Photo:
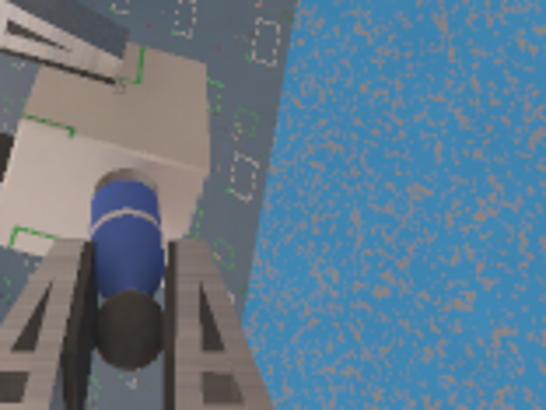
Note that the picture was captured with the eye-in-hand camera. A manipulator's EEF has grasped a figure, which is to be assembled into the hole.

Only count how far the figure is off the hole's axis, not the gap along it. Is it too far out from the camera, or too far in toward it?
Too far in toward the camera, 2.1 mm.
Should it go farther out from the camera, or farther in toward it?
Farther out from the camera, 2.1 mm.
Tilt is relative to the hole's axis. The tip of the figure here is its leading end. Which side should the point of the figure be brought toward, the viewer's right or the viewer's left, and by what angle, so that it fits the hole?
The viewer's right, 6°
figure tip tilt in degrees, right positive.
-6
